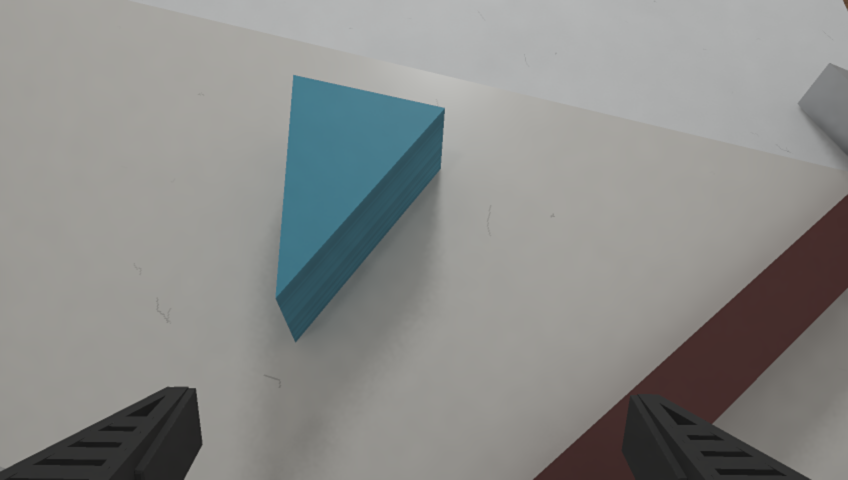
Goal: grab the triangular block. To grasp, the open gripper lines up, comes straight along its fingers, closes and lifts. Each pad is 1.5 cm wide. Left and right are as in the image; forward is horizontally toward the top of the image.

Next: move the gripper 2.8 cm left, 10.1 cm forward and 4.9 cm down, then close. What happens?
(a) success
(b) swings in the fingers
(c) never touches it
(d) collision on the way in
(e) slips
a
